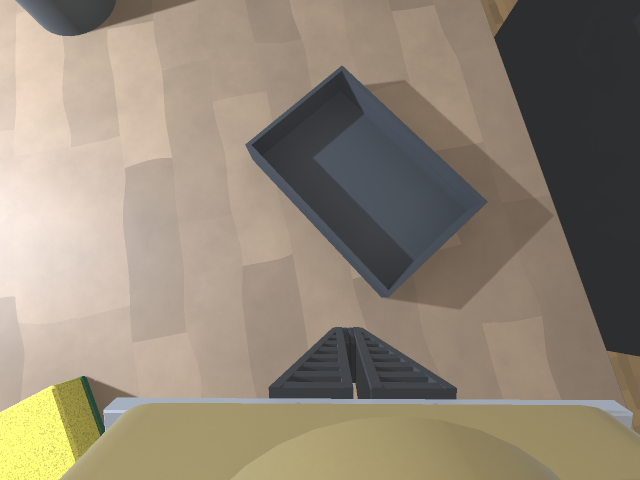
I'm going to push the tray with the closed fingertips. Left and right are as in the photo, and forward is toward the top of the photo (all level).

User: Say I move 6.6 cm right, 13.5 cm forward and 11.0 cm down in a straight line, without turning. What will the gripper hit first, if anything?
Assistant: Nothing
